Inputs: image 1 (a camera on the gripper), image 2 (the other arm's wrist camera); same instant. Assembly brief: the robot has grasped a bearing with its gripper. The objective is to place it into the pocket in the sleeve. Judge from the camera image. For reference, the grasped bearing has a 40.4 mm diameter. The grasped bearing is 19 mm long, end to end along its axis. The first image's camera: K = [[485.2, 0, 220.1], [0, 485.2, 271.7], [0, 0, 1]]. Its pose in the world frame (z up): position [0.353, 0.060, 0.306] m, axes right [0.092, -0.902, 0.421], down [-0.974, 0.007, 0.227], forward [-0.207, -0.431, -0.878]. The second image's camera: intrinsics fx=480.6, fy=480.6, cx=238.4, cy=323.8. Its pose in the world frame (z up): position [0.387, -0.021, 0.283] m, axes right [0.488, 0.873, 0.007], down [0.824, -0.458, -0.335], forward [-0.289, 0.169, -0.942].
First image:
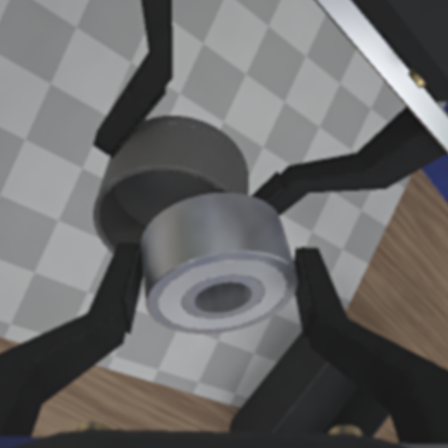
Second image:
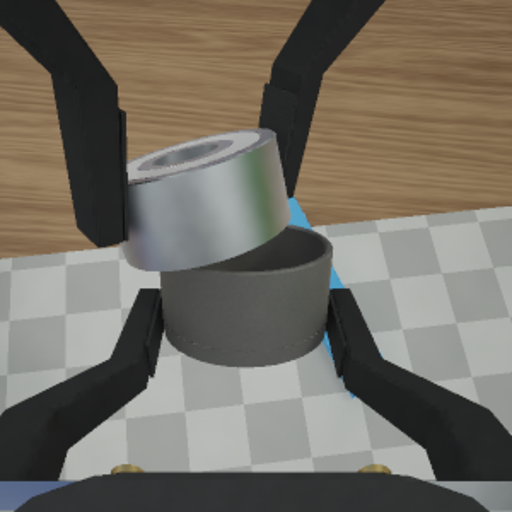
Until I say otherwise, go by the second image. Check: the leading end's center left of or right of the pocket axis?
left
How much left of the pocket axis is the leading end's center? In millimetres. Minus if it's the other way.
9.4
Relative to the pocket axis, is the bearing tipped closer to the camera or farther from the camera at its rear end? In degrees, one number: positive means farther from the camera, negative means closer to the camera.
-2
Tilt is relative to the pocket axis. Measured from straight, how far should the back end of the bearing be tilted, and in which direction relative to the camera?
2°, away from the camera
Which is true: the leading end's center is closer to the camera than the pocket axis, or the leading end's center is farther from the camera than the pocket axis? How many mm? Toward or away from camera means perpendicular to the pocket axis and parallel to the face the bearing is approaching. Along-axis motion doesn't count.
8.4 mm closer
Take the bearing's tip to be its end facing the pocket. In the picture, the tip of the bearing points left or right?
right
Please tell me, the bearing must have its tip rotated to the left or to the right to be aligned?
To the left.
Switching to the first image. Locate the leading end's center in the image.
[212, 242]
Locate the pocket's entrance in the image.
[170, 229]
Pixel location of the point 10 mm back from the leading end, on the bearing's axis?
[218, 271]
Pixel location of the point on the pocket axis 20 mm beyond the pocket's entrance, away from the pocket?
[161, 282]
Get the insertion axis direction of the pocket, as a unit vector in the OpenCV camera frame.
[0.05, -0.75, 0.66]
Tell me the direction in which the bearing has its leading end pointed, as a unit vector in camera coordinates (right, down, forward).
[-0.16, -0.82, 0.55]
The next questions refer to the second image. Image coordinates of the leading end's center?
[207, 233]
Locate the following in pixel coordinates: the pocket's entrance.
[245, 242]
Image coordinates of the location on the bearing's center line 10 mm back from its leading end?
[195, 192]
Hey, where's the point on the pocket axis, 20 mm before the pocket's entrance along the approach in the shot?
[245, 162]
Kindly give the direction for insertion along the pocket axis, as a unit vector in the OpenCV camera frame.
[0.00, 0.89, 0.45]
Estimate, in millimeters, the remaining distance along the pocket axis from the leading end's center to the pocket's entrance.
5.0 mm
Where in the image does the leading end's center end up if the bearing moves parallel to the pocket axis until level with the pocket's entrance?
[208, 253]
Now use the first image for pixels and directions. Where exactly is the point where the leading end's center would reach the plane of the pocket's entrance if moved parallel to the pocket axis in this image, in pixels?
[213, 230]
